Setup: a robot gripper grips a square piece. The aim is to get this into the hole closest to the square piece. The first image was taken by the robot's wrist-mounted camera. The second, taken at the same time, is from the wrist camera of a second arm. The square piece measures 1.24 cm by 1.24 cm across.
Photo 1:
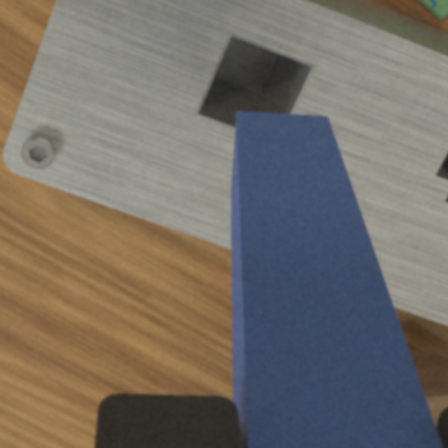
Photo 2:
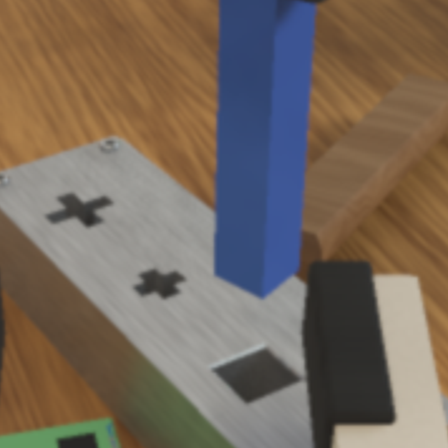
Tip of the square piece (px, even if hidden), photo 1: x=278, y=155
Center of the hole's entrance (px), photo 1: x=255, y=91
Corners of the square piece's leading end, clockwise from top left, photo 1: x=239, y=113, x=323, y=118, x=315, y=195, x=234, y=191
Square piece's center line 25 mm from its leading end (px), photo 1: x=290, y=231
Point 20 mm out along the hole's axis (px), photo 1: x=269, y=134
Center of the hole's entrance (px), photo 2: x=256, y=372
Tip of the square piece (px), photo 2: x=256, y=274
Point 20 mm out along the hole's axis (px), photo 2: x=255, y=295
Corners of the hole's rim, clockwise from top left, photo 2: x=210, y=367, x=264, y=344, x=302, y=378, x=246, y=402
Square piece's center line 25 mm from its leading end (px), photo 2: x=260, y=172
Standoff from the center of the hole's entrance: 23.8 mm
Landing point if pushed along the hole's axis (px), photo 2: x=256, y=367
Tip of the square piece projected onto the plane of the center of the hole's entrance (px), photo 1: x=260, y=101
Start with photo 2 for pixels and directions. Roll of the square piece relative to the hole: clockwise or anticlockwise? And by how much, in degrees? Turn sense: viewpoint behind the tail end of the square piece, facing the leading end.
Anticlockwise, 19 degrees
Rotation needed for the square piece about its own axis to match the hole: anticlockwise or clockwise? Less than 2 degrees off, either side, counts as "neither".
Clockwise
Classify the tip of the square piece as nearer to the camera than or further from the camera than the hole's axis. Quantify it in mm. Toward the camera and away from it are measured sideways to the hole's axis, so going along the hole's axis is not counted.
Further, 1.8 mm
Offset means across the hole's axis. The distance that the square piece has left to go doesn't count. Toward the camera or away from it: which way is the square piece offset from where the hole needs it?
Away
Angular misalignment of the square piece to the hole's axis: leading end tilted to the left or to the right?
Left
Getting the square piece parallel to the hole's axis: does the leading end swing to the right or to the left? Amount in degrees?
Right, 2 degrees
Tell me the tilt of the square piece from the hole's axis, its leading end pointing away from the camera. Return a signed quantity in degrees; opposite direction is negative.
+4
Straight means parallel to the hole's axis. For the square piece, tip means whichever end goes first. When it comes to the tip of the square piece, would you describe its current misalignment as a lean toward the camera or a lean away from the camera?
Away
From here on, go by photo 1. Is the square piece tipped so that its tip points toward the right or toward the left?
Its tip points toward the right.
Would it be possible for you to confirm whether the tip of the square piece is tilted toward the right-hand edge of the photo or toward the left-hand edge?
It is tilted toward the right-hand edge.
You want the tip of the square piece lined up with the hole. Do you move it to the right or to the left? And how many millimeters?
Left, 0.3 mm
